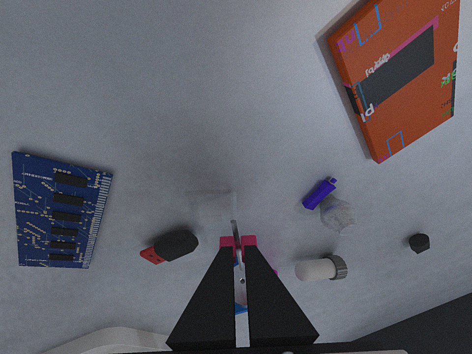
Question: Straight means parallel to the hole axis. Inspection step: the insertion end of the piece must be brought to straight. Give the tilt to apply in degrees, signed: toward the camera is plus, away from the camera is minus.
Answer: -2°
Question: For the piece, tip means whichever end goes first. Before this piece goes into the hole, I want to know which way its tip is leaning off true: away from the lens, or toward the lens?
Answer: Toward the lens
